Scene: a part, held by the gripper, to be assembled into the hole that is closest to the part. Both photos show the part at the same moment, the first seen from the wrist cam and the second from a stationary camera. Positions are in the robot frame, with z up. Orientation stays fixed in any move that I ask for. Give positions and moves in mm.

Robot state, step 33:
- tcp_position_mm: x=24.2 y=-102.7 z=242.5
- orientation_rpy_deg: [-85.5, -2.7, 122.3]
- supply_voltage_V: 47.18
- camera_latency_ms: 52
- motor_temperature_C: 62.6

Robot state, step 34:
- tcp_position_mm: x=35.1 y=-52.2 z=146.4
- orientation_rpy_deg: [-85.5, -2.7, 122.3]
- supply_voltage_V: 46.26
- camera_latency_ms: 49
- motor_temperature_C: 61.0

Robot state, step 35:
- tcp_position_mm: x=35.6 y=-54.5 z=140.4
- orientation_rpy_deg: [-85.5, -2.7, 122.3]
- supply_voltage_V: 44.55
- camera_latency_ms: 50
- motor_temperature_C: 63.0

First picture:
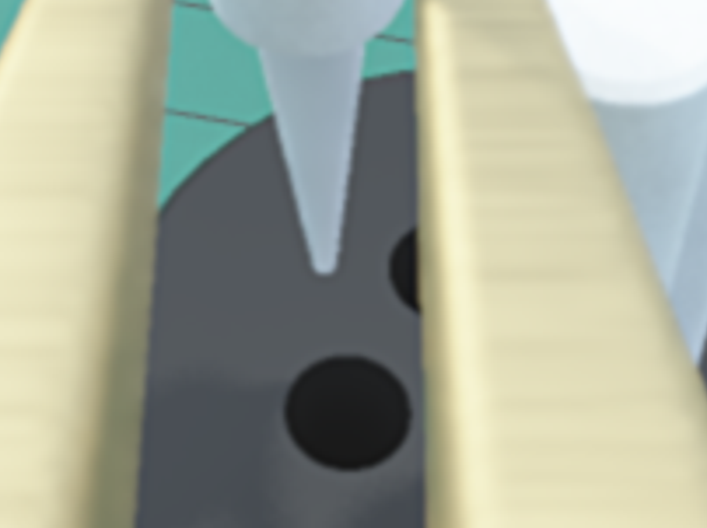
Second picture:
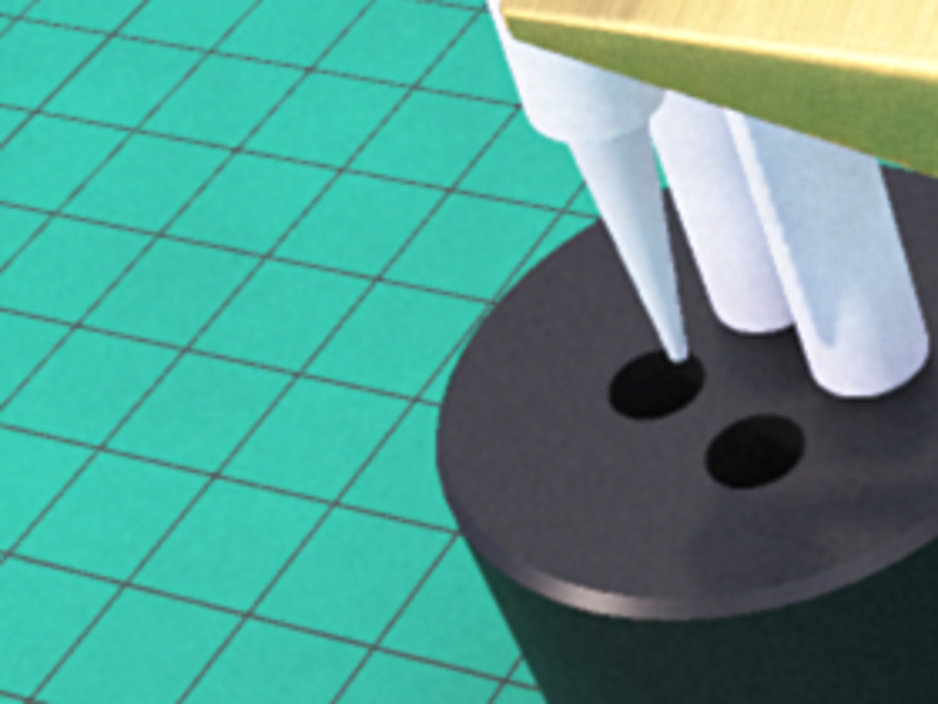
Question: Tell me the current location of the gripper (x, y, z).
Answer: x=35.6 y=-54.5 z=140.4
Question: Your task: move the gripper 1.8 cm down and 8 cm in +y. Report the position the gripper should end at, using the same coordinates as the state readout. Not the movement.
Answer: x=35.6 y=25.5 z=122.4
